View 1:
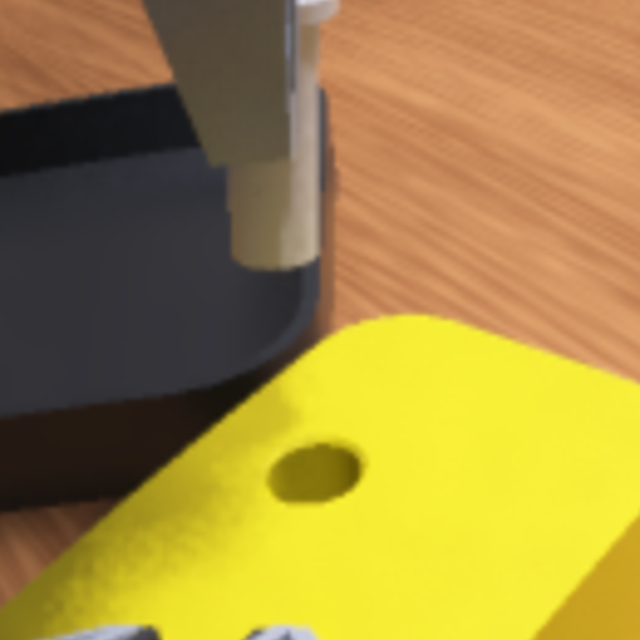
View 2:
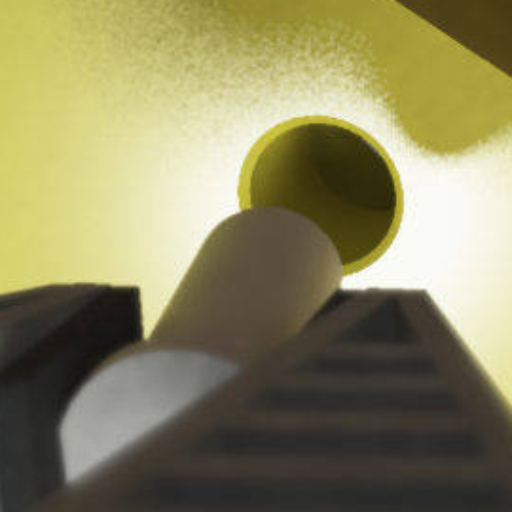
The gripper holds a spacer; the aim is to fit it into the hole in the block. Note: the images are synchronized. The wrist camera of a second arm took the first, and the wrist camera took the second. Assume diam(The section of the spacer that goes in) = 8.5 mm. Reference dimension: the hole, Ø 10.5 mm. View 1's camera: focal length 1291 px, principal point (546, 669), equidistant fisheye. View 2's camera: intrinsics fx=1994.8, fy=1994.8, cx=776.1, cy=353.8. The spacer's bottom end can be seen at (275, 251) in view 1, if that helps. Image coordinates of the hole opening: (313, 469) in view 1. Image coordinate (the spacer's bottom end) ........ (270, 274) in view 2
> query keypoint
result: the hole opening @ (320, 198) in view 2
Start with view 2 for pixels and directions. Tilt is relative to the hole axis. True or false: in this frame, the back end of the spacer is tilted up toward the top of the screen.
False
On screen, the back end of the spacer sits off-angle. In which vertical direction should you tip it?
Up
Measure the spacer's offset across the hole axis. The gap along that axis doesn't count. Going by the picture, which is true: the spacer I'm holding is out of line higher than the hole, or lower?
higher
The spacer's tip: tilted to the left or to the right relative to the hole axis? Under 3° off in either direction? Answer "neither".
left
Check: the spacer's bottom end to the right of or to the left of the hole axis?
right
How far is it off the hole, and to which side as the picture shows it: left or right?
2.9 mm to the right
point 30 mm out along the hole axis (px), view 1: (273, 223)
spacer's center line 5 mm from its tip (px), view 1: (274, 204)
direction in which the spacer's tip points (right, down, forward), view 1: [-0.08, 0.73, 0.68]
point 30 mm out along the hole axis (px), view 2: (200, 309)
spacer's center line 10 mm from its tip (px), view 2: (241, 337)
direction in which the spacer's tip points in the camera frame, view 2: [-0.08, -0.38, 0.92]
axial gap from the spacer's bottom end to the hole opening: 25.4 mm
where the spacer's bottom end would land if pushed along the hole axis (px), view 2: (360, 186)
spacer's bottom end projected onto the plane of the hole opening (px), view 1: (307, 452)
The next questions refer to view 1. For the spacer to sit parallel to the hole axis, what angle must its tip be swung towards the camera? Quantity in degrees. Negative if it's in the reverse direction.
-4
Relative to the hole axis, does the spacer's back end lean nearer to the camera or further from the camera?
further
